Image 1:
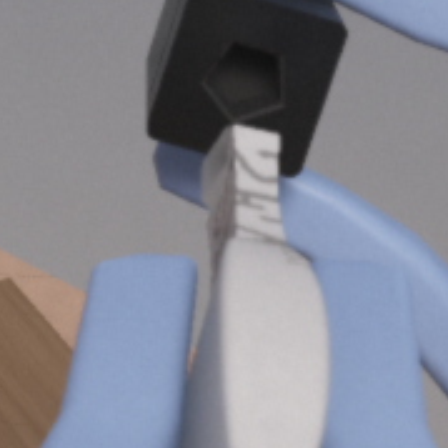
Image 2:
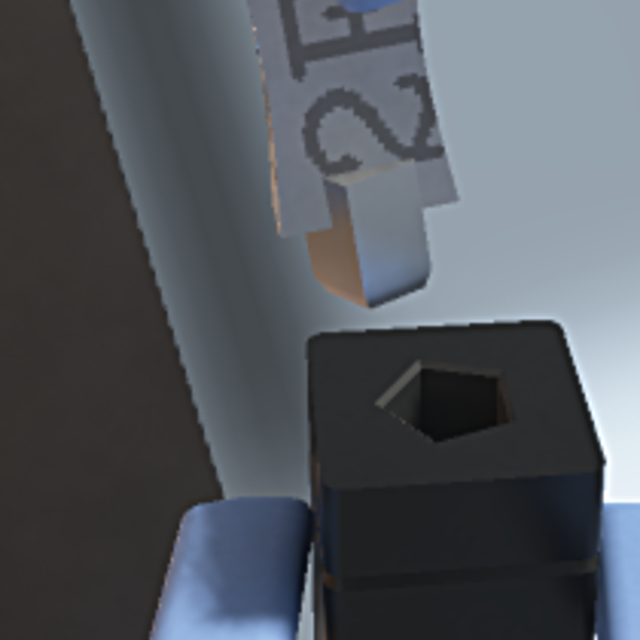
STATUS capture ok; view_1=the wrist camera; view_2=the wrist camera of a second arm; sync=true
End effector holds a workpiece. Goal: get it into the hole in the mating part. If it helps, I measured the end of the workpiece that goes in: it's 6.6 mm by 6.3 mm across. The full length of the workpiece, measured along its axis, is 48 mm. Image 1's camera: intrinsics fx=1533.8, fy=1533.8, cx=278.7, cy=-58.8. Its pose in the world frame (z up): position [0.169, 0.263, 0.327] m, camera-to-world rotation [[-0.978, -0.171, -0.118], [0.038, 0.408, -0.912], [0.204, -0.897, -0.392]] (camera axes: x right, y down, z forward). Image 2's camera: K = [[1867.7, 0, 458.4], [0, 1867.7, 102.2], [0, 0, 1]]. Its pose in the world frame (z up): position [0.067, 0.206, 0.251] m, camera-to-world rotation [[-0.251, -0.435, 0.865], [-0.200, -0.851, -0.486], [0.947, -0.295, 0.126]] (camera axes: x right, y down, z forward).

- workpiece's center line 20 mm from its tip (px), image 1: [244, 274]
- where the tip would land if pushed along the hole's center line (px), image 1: [236, 123]
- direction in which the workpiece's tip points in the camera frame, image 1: [-0.03, -0.32, 0.95]
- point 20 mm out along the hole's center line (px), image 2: [454, 86]
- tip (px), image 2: [378, 280]
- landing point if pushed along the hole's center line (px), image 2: [378, 406]
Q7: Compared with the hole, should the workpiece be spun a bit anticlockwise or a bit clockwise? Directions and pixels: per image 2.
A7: clockwise
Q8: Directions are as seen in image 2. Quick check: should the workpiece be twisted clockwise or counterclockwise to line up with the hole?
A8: clockwise
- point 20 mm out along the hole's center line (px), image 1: [262, 153]
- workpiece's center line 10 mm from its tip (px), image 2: [351, 121]
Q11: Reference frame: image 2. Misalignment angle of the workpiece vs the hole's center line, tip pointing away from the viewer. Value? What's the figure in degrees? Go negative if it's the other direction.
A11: 1
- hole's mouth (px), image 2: [449, 398]
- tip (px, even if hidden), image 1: [241, 153]
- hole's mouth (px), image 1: [246, 81]
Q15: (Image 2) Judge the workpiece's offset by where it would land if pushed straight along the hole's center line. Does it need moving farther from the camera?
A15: Yes.
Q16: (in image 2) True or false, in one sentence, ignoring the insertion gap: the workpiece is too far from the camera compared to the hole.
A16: False, it is not too far from the camera.
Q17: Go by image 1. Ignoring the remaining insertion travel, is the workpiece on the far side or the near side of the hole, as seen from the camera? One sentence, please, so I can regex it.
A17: It is on the far side.
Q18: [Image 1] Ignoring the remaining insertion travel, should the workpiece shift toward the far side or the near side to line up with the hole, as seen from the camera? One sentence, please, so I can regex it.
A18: It should shift toward the near side.
